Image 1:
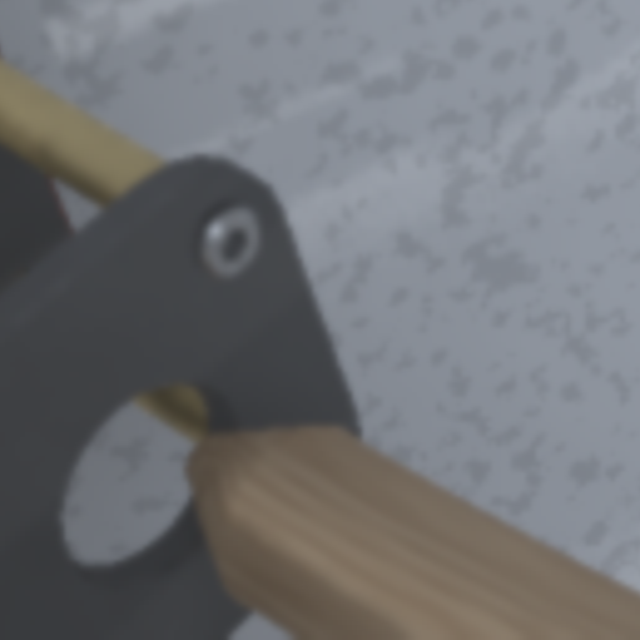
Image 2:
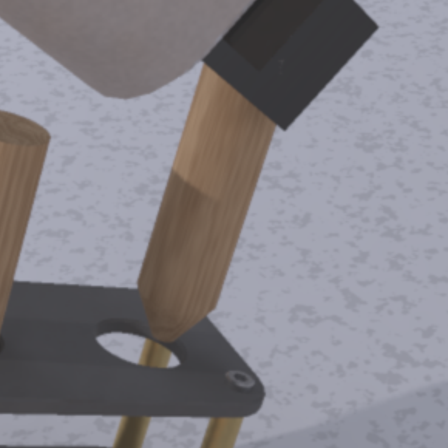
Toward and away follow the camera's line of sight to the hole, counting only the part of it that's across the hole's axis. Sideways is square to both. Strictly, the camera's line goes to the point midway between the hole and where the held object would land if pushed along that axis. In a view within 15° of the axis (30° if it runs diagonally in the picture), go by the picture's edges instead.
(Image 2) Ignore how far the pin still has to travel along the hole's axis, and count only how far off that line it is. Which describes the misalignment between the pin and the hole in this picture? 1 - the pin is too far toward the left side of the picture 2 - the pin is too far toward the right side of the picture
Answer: 2
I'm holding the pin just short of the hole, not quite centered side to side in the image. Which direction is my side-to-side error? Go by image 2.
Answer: Rightward.
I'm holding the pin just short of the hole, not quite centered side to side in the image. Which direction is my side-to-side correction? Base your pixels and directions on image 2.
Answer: Leftward.
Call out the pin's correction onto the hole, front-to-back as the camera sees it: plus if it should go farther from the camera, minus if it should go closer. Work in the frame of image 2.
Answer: -2 mm
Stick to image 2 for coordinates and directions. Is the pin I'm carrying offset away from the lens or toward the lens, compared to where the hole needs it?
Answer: It's offset away from the lens.
